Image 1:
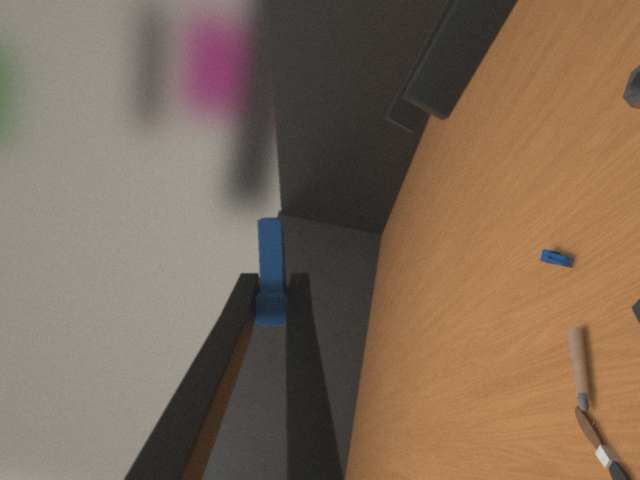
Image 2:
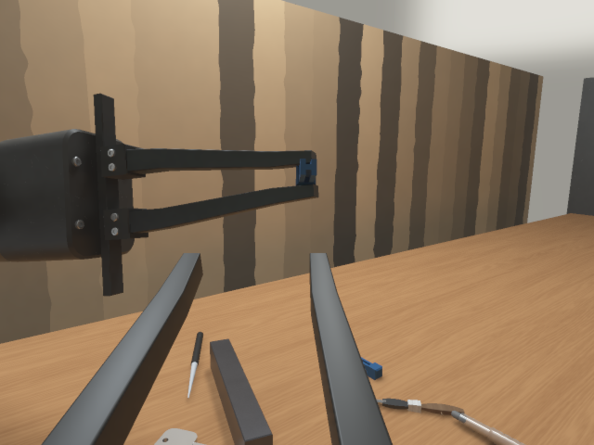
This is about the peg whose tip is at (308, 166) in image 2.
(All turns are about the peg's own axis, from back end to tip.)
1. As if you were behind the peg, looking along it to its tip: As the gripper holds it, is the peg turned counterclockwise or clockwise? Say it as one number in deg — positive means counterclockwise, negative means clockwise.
3.9
